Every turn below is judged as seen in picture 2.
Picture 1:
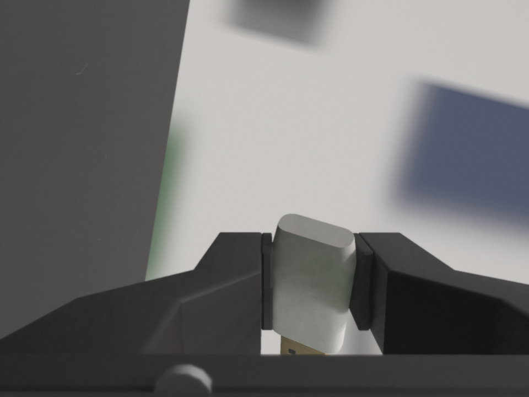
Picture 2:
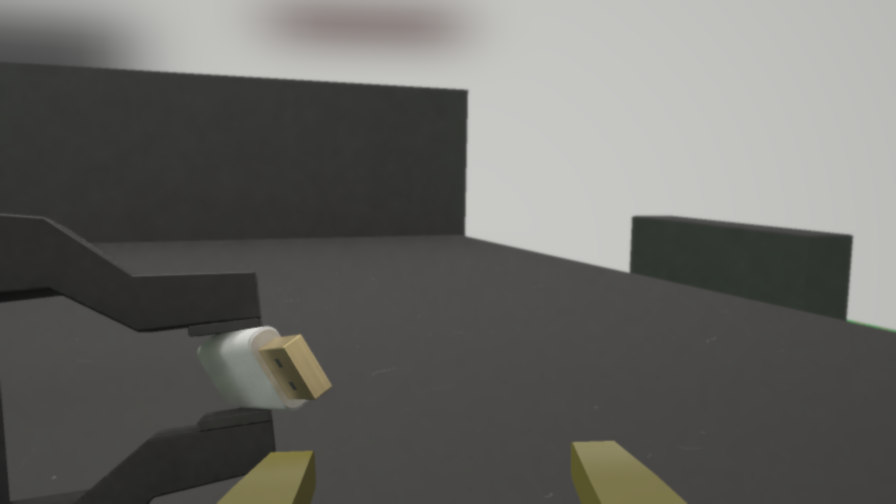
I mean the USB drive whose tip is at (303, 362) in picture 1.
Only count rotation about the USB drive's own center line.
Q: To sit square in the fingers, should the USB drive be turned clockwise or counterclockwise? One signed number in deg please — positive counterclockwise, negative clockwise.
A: -26.4
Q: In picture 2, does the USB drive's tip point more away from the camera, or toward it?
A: Toward
